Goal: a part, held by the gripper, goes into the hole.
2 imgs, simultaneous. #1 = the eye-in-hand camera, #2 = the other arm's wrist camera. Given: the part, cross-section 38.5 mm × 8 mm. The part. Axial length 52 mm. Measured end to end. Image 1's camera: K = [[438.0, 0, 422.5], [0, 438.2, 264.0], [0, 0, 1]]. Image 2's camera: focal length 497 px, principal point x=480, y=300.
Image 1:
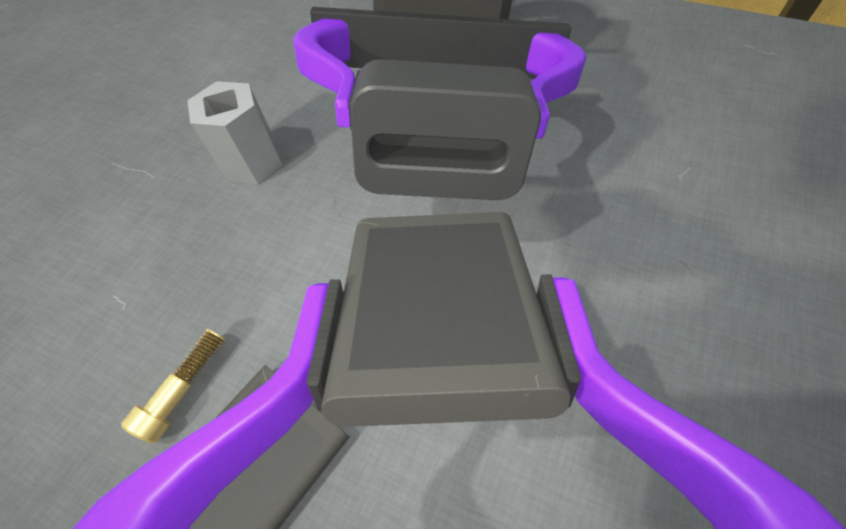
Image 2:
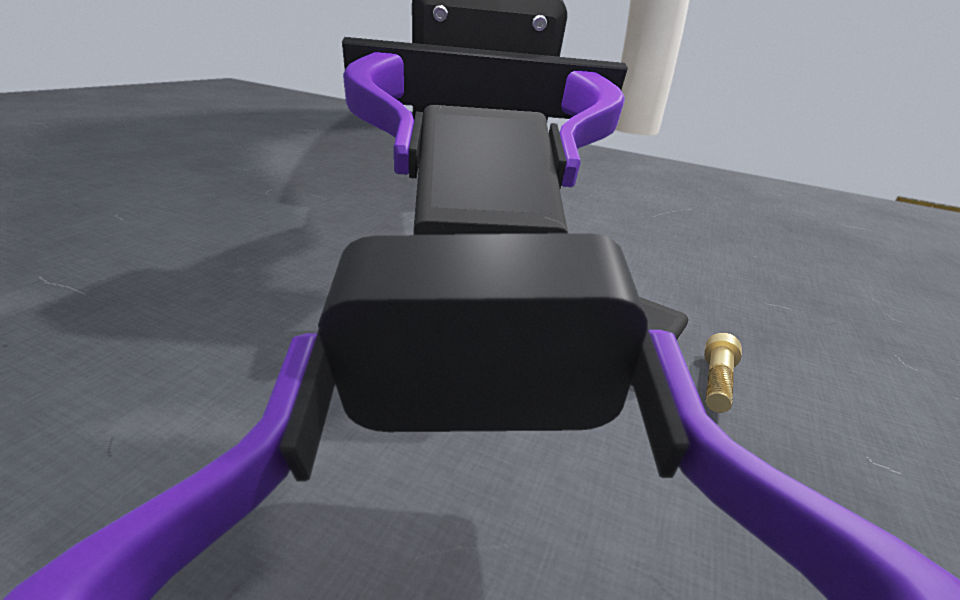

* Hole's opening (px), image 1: x=438, y=154
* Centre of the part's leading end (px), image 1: x=433, y=228
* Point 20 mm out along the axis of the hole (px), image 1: x=439, y=196
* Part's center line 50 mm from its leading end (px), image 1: x=445, y=399
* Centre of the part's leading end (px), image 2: x=491, y=236
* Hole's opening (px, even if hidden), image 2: x=488, y=310
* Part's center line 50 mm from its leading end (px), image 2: x=485, y=123
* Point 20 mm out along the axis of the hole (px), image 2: x=486, y=251
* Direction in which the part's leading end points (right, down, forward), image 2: [0.03, 0.78, -0.62]
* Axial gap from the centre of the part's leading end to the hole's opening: 29.5 mm
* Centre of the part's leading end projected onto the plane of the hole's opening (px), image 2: x=494, y=319
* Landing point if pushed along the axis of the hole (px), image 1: x=433, y=161
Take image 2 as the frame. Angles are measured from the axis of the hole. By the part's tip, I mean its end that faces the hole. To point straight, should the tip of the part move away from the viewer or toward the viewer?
toward
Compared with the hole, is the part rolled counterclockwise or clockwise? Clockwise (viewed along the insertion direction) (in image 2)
Counterclockwise
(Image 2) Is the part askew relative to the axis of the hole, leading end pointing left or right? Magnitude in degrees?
Right, 1°
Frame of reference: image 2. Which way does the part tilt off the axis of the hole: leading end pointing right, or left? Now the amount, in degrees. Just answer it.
Right, 1°
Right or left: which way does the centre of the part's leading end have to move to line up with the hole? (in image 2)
Left
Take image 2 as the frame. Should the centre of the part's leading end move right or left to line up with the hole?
Left
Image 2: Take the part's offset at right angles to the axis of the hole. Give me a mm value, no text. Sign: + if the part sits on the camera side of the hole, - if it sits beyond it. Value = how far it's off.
-2.6
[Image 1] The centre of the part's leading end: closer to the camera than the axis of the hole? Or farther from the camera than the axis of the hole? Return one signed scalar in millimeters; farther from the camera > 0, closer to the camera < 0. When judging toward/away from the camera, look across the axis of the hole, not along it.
2.4
